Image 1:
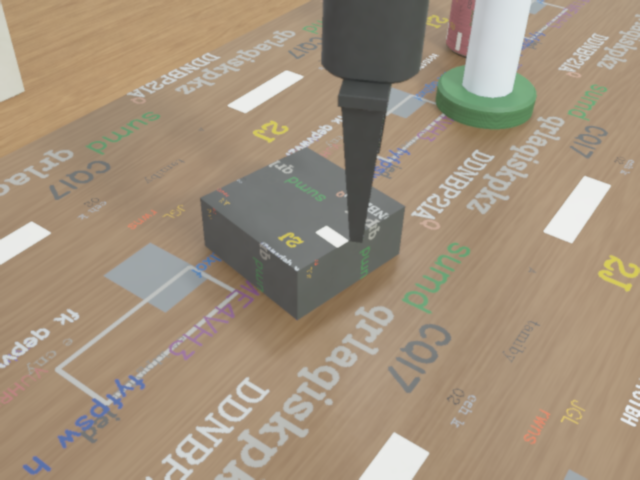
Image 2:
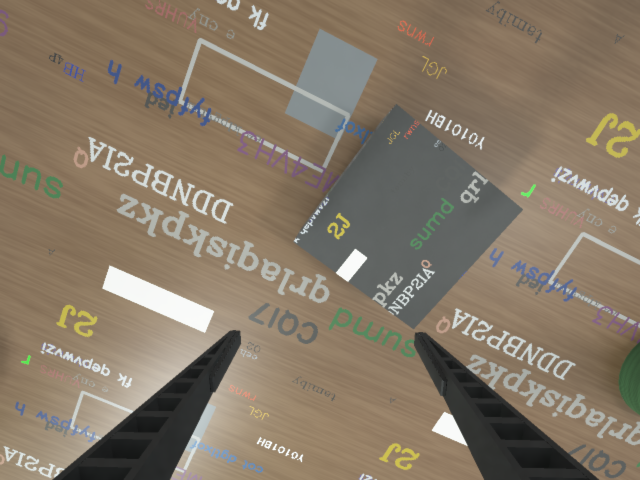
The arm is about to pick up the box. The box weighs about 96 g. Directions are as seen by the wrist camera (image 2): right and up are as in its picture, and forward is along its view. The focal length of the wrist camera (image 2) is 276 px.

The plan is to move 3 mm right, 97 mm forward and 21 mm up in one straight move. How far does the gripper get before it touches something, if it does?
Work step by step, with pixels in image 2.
Path of the gripper's tip: (326, 337) to (327, 270)
Height above the table: 90 mm to -10 mm
After 49 mm, a finger hits the box at (390, 300).
Answer: About 49 mm

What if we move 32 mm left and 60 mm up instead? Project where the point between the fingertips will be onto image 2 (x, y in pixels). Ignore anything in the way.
(257, 208)

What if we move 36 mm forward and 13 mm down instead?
(325, 338)
